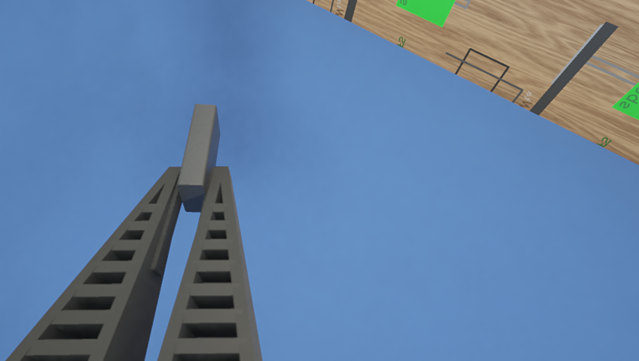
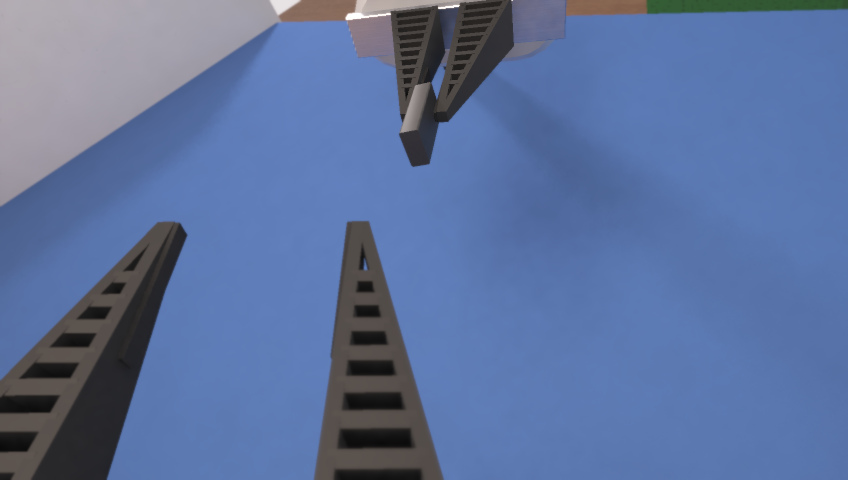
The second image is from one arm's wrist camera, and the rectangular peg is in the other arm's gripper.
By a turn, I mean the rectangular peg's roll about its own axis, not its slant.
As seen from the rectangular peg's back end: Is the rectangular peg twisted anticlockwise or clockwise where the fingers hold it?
Clockwise
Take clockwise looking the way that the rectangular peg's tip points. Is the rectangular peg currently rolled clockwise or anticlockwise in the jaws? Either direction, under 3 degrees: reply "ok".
Clockwise
